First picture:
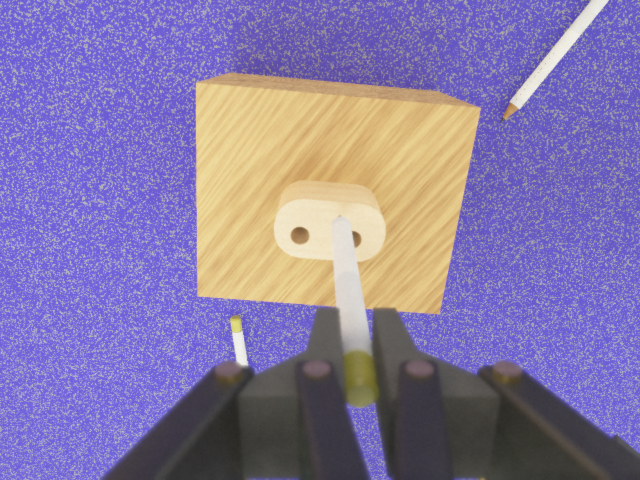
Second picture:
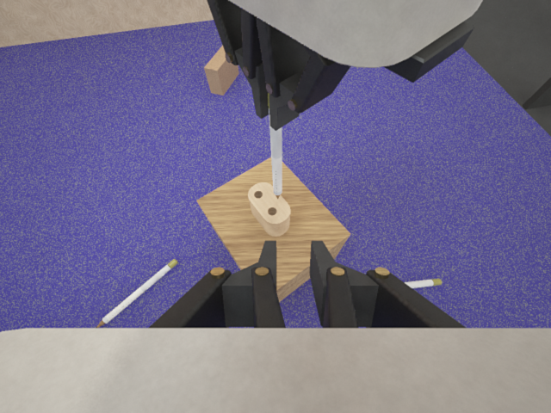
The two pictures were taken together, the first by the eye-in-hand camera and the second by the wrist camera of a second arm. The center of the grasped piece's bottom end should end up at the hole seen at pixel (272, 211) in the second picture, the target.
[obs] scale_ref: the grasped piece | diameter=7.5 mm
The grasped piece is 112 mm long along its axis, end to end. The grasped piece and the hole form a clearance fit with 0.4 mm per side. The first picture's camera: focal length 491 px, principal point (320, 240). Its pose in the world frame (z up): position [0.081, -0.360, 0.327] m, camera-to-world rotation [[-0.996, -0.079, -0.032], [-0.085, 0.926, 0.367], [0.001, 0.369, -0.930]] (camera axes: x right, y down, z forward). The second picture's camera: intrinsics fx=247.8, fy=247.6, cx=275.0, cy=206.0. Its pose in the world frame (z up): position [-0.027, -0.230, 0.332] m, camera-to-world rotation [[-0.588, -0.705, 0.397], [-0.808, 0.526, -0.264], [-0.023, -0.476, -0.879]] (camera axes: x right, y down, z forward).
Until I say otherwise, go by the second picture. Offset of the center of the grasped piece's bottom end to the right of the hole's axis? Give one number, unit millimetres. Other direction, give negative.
5.7

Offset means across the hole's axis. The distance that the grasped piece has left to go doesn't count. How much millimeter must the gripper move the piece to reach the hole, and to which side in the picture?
5.7 mm to the left

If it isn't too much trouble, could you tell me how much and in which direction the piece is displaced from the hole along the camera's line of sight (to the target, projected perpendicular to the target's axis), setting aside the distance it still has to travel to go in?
11.6 mm away from the camera

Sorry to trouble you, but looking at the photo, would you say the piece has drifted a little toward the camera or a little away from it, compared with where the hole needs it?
away

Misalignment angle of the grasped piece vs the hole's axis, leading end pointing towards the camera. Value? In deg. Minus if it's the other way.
0
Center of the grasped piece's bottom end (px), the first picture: (339, 215)
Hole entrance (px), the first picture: (352, 239)
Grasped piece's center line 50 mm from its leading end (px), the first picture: (345, 266)
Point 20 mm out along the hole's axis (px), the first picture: (355, 258)
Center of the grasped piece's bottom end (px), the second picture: (277, 198)
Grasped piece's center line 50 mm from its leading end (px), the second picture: (276, 164)
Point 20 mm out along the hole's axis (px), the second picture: (271, 200)
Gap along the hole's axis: 2.3 mm
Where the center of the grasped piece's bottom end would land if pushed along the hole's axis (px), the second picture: (277, 199)
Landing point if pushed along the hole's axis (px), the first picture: (339, 213)

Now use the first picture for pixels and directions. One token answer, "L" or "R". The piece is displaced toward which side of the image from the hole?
L

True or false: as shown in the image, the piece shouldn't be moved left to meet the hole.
True
